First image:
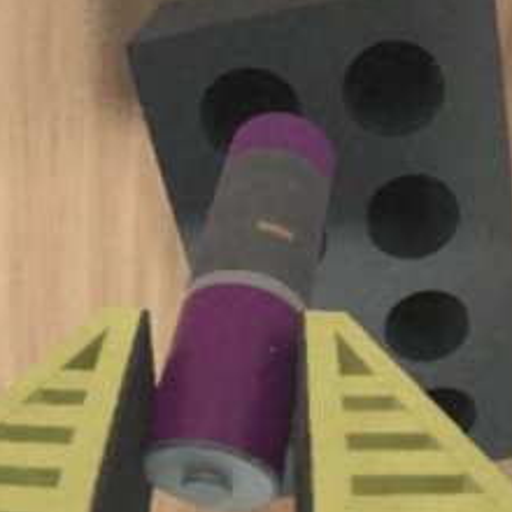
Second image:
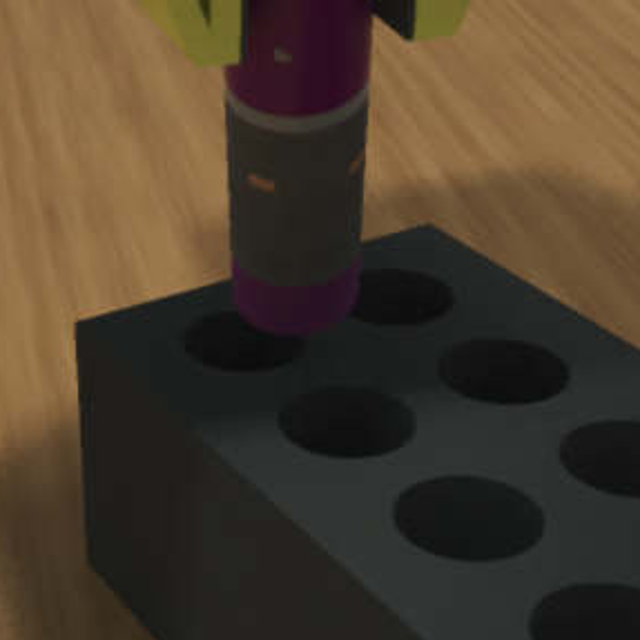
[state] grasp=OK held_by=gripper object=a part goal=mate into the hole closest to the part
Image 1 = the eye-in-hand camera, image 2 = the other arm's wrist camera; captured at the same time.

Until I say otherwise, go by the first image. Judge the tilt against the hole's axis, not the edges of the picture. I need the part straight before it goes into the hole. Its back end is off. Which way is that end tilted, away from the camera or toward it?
Away from the camera.
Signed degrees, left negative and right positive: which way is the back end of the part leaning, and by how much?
-7°
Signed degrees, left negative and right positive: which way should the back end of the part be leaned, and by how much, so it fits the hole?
+7°
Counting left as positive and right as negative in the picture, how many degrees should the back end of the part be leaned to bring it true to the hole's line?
-7°
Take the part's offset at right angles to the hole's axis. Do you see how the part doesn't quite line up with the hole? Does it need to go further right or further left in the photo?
It needs to go further left.
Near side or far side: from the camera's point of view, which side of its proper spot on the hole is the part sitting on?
Far side
